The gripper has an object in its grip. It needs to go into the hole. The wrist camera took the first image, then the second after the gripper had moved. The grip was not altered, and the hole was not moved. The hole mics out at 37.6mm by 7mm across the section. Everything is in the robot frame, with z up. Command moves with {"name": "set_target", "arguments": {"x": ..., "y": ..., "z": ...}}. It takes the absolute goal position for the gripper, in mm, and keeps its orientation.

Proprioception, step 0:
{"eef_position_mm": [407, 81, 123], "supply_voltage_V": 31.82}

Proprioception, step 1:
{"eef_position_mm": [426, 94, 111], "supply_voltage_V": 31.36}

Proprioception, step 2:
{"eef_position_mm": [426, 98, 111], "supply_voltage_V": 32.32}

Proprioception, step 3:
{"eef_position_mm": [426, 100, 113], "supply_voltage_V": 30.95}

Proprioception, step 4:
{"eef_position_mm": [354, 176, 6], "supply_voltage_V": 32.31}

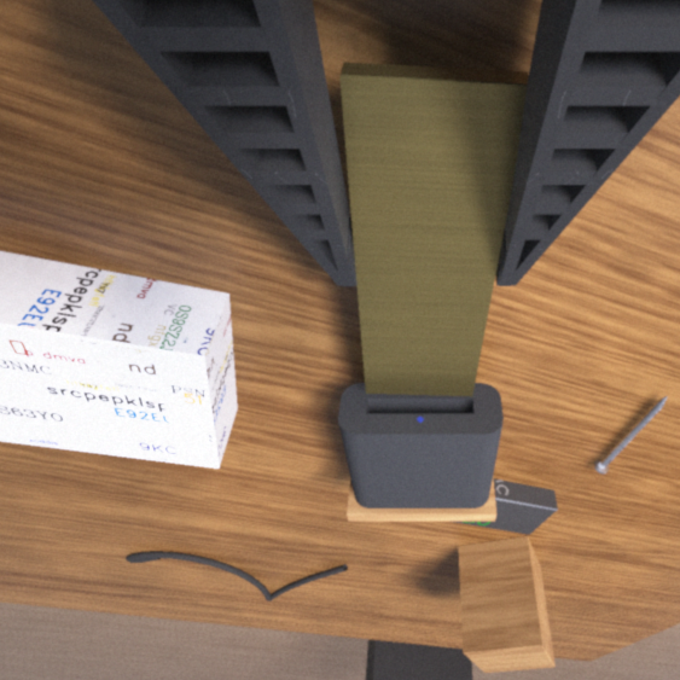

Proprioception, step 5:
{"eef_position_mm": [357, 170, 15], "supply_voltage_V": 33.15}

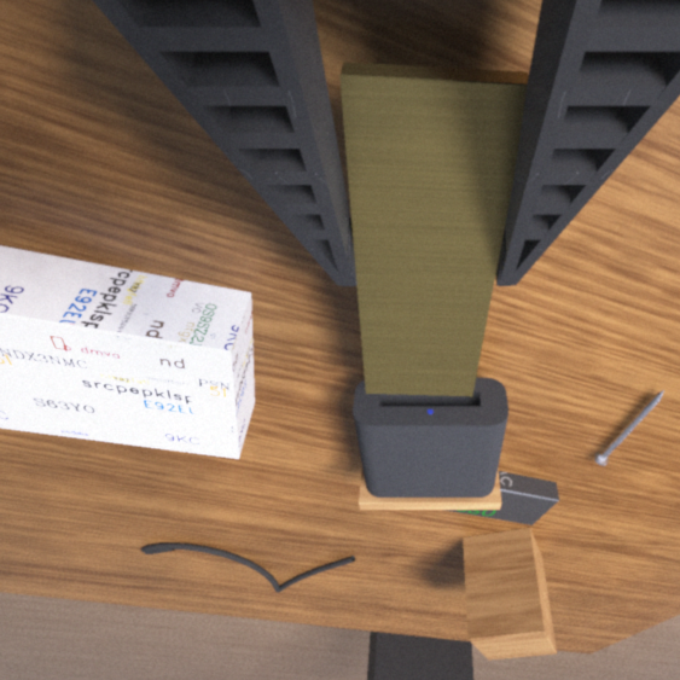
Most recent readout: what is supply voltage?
33.15 V

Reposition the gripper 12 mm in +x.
{"name": "set_target", "arguments": {"x": 369, "y": 170, "z": 15}}
